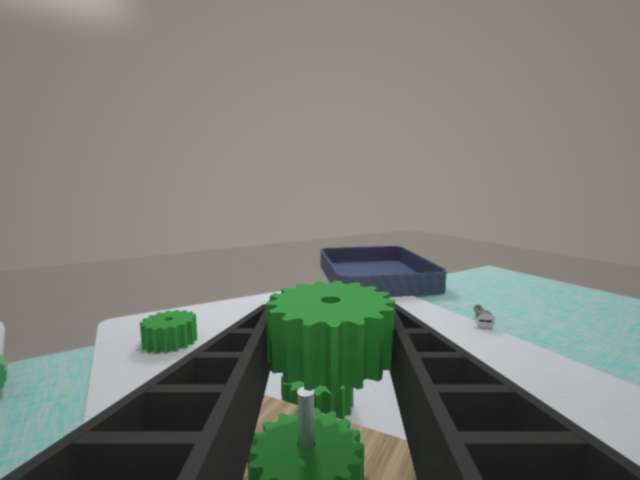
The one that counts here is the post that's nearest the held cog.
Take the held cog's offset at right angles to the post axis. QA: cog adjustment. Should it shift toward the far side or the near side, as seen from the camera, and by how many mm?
Far side, 3.6 mm
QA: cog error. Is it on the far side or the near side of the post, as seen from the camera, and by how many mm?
Near side, 3.6 mm
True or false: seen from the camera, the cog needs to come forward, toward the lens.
False
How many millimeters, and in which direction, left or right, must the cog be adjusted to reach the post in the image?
8.3 mm, left
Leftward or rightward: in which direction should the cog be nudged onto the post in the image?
Leftward
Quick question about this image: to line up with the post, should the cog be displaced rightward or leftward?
It should be displaced leftward.
